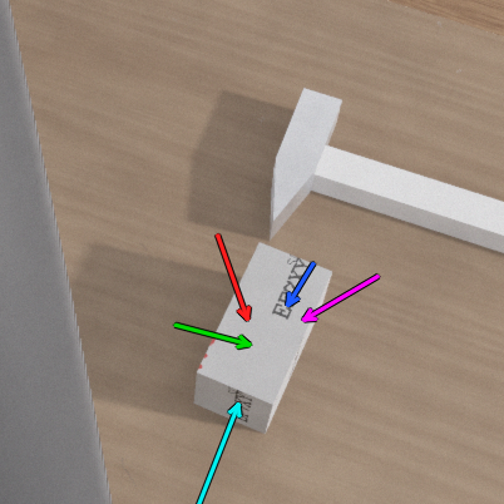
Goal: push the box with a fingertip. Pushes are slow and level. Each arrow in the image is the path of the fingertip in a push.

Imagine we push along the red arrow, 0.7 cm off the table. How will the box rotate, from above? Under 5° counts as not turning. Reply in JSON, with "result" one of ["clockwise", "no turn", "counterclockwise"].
{"result": "clockwise"}
